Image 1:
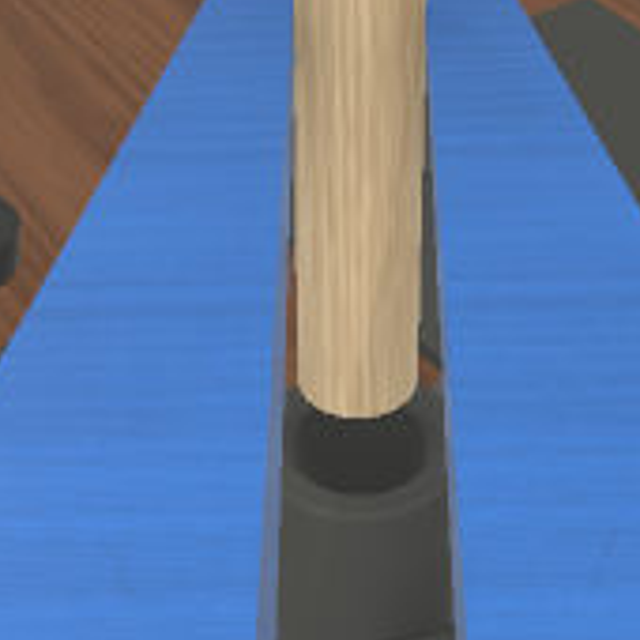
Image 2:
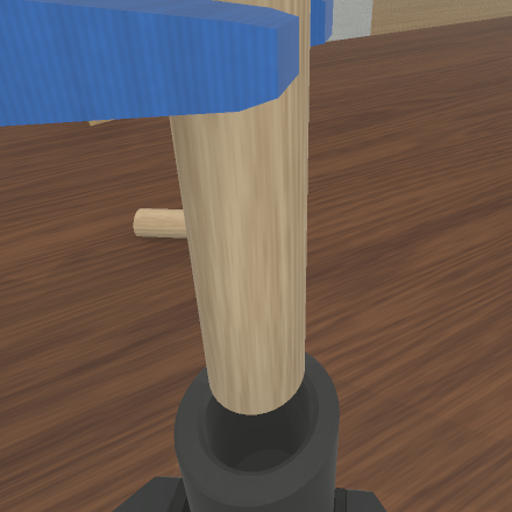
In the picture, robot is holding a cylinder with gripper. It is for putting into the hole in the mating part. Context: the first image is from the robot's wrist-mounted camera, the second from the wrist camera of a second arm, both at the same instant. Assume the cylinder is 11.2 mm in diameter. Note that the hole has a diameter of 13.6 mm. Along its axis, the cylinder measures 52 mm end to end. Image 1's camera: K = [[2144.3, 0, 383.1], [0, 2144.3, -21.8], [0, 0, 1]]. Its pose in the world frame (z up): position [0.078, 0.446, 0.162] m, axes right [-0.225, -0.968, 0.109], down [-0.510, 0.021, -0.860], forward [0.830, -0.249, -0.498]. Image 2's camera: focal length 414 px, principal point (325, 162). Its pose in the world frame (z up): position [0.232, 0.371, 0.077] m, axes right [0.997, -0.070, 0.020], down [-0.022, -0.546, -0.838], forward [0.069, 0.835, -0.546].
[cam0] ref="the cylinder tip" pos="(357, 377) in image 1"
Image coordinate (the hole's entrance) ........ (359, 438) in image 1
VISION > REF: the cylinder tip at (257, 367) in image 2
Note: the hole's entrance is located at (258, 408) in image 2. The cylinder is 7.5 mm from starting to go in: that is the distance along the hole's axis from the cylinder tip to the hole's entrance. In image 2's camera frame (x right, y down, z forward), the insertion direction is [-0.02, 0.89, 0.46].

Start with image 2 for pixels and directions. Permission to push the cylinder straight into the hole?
Yes. It's lined up and straight, so slide it straight in.
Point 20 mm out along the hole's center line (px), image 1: (361, 272)
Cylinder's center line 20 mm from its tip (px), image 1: (358, 204)
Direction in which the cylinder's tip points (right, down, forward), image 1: [-0.01, 0.86, 0.50]
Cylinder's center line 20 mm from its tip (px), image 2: (248, 230)
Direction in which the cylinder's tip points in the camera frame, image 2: [-0.03, 0.89, 0.46]
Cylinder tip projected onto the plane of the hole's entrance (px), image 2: (260, 406)
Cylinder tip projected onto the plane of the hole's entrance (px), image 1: (357, 437)
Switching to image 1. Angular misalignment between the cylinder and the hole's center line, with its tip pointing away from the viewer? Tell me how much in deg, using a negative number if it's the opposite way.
-1
